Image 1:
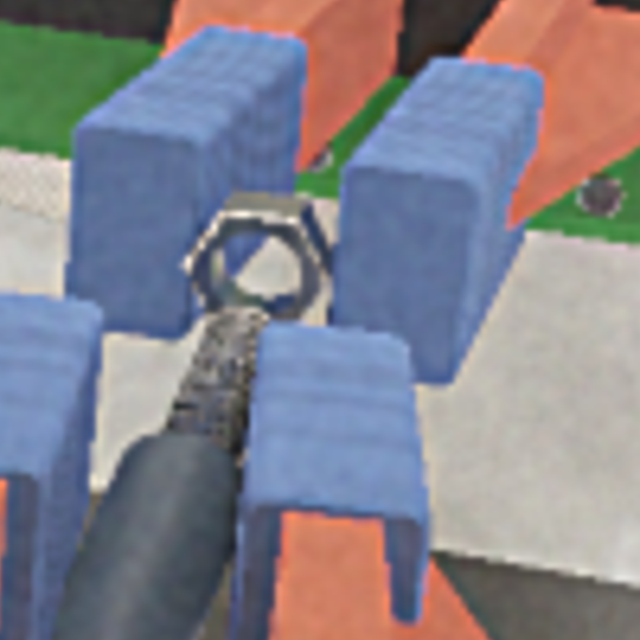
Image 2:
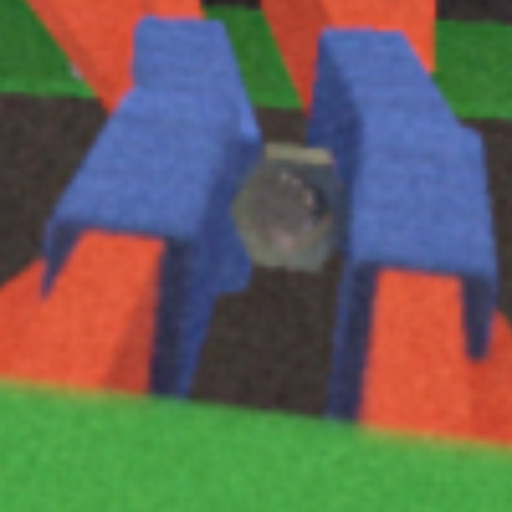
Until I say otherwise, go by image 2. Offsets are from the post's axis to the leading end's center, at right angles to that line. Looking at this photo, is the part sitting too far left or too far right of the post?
It's sitting too far right.
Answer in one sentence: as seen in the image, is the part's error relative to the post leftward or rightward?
Its error is rightward.
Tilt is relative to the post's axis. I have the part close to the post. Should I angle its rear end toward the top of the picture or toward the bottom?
Top
